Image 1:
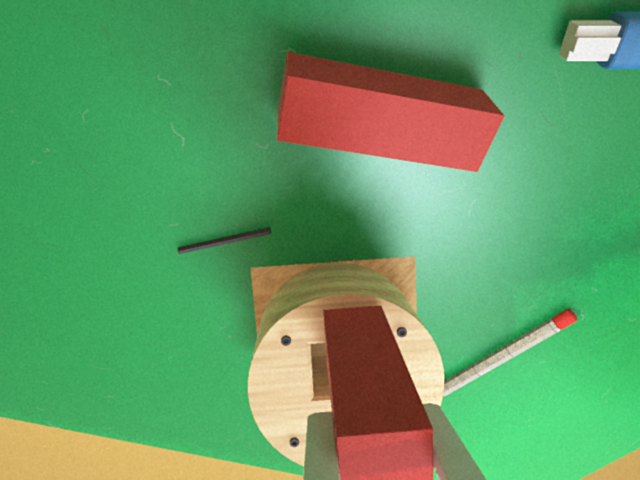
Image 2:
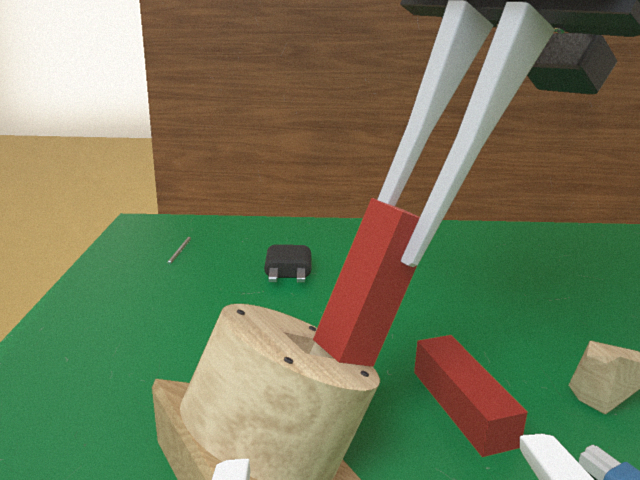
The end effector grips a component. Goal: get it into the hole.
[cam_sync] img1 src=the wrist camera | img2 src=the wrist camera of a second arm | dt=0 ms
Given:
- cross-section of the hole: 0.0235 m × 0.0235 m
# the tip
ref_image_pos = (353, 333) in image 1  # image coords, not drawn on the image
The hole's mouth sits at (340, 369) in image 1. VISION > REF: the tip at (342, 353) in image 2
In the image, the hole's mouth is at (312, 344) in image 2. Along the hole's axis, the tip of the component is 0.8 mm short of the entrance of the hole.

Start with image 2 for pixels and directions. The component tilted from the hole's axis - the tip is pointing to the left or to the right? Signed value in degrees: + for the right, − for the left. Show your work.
Tip at (342, 353)
50 mm back along its center line: (382, 259)
If it were straight, that would be at (386, 261)
The difference has a component of 4.0 px to the left
At about 2.1 px/mm, that's 4.0 / 2.1 = 1.9 mm
Its rear end leans asin(1.9 / 50) = 2° that way, so its tip points to the right
So: 2
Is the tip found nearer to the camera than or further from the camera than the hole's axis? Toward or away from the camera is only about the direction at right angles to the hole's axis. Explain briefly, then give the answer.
Image 2: tip at (342, 353), hole at (312, 344)
Image 1: tip at (353, 333), hole at (340, 369)
Let g be the gap along the axis, d the offset away from image 2's camera, and s the offset to the right in image 2
s ≈ 15.2 mm
In image 2 it looks 2.3 mm out along the axis: 0.96 g + 0.27 d - 0.01 s = 2.3
In image 1 it looks -12.7 mm out along the axis: 0.47 g - 0.68 d - 0.57 s = -12.7
Solving: g = 0.7 mm, d = 6.4 mm
So: Further
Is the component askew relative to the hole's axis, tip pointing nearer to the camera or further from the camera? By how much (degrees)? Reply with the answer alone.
Further, 2 degrees
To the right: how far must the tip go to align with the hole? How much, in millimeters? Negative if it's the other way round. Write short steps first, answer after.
Tip at (342, 353), hole at (312, 344)
Gap along the axis ≈ 0.8 mm
Pushed straight in, it lands at (342, 354)
Its miss has a component of 31.5 px to the right
Scale that way ≈ 2.07 px/mm
Offset = 31.5 / 2.07 = 15.2 mm
So: -15.2
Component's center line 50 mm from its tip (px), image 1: (371, 409)
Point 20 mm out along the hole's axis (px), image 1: (345, 396)
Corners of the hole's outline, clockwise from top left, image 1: (309, 345), (368, 340), (370, 393), (313, 398)
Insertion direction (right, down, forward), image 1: [-0.04, -0.21, 0.98]
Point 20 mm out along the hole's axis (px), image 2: (329, 307)
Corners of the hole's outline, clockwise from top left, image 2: (281, 329), (317, 336), (343, 359), (306, 352)
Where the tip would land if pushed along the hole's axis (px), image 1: (353, 333)
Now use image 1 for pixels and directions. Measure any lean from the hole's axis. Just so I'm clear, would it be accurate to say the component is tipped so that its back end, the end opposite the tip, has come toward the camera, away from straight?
No
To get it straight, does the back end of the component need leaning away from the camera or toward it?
Toward the camera
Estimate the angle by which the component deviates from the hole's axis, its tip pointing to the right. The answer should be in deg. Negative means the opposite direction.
1
